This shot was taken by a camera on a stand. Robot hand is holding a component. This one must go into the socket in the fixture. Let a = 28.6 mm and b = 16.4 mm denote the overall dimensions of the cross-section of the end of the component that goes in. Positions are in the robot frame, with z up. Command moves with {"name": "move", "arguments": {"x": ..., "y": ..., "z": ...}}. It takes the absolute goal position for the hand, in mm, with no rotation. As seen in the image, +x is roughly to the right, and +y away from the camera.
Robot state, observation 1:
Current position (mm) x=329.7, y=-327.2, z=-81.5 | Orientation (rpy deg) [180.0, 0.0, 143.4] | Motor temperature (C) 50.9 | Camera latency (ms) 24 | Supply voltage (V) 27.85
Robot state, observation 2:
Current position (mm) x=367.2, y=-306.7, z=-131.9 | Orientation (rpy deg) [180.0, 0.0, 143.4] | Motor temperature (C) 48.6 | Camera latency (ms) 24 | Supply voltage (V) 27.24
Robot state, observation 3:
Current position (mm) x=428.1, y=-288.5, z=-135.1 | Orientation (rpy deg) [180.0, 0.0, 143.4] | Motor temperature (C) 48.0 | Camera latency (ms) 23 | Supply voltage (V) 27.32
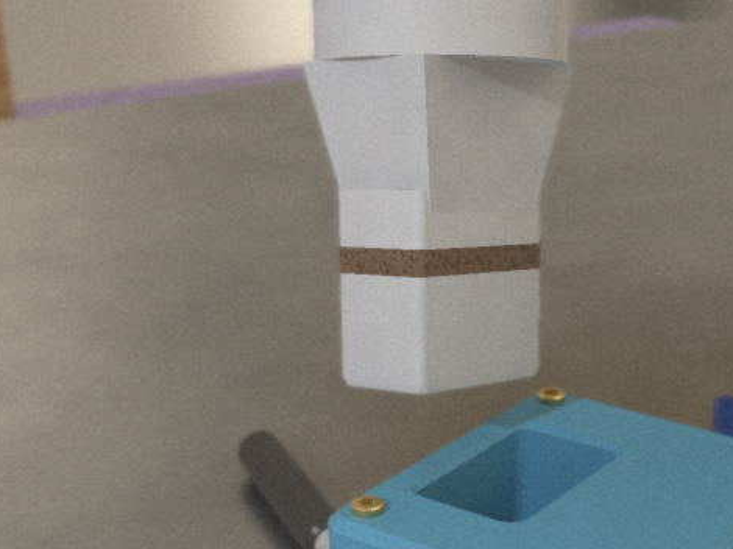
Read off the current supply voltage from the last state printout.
27.32 V
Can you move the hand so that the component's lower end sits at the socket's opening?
{"name": "move", "arguments": {"x": 440.2, "y": -295.0, "z": -146.6}}
